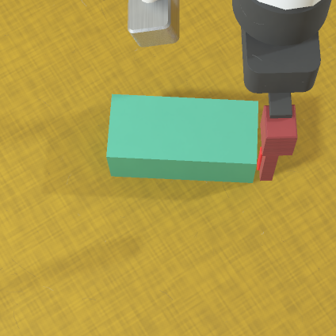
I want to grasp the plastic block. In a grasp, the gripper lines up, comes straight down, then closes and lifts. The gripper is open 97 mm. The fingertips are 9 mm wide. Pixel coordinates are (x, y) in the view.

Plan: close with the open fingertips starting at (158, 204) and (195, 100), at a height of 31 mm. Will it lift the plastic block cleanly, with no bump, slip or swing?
Yes
